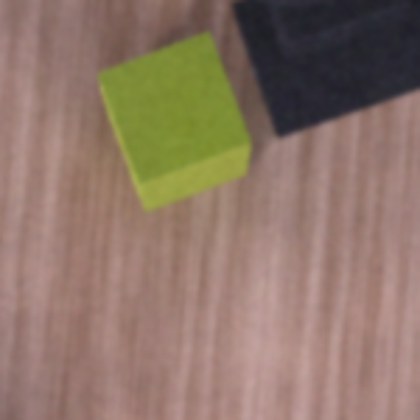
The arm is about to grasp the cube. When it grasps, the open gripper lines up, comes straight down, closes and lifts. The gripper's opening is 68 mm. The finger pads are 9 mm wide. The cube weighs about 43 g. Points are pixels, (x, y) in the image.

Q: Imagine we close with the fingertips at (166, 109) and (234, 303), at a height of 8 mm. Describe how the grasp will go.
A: A finger hits the cube on the way in.
